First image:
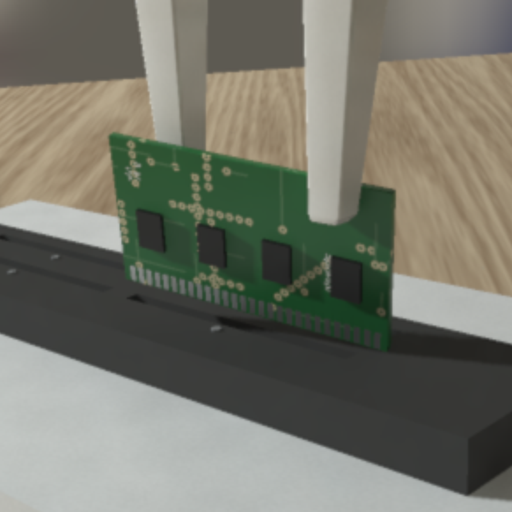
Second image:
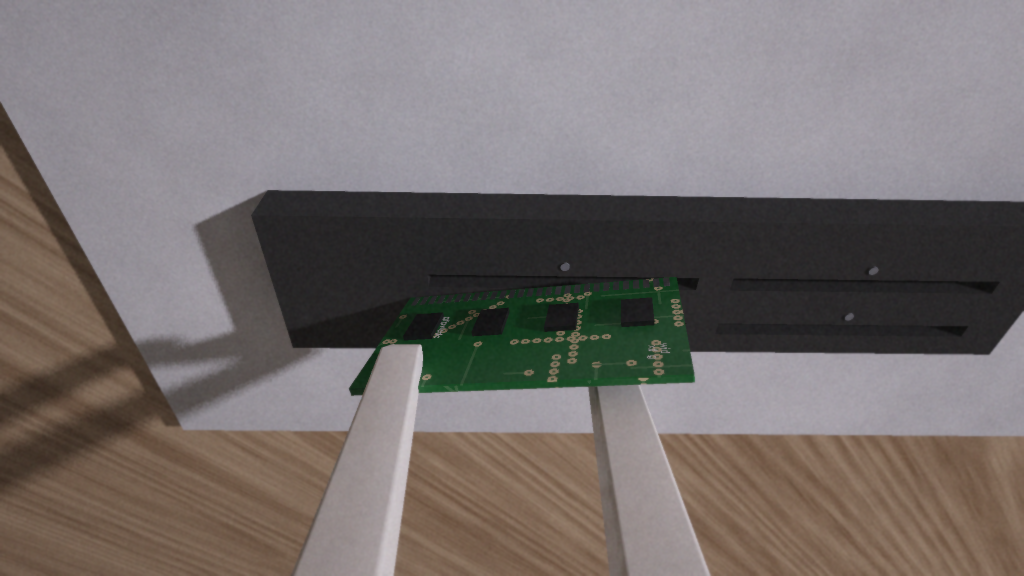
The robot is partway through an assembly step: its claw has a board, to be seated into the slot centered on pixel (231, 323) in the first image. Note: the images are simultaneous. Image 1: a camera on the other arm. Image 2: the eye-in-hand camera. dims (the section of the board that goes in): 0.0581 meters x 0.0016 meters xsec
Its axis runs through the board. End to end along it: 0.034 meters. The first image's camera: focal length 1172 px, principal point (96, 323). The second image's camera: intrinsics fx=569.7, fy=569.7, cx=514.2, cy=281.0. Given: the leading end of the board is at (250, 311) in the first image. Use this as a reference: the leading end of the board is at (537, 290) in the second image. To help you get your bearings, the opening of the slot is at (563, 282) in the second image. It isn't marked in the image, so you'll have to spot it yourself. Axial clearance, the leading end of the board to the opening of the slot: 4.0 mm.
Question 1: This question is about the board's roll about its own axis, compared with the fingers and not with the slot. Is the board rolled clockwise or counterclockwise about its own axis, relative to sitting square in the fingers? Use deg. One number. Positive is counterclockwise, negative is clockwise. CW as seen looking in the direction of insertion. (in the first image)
11.1

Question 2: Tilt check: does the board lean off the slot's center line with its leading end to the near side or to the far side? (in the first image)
far side

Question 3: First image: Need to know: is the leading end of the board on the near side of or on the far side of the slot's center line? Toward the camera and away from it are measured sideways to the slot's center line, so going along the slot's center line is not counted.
near side

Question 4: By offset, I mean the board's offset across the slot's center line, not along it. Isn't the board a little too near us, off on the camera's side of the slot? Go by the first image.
Yes

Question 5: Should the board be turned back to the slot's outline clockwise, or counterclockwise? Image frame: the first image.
clockwise

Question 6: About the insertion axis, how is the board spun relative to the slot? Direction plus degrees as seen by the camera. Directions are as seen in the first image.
CCW 12.2°

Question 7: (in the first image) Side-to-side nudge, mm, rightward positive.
-4 mm

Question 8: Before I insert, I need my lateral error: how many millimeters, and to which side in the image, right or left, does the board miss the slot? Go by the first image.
4 mm, right
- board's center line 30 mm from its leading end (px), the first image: (243, 177)
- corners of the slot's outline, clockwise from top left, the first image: (125, 298), (137, 293), (358, 353), (346, 359)
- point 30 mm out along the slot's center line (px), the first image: (223, 178)
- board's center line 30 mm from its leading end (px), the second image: (513, 373)
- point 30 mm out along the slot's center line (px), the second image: (575, 386)
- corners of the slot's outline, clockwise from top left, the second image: (427, 274), (699, 278), (695, 290), (428, 287)
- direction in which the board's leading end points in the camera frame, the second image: [0.17, -0.45, 0.88]
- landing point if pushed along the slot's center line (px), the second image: (536, 279)
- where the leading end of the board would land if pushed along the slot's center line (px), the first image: (251, 330)

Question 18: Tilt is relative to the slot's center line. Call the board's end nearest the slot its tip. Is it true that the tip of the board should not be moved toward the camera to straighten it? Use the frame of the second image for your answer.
No

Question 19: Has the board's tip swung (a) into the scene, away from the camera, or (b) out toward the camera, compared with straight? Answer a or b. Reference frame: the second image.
a
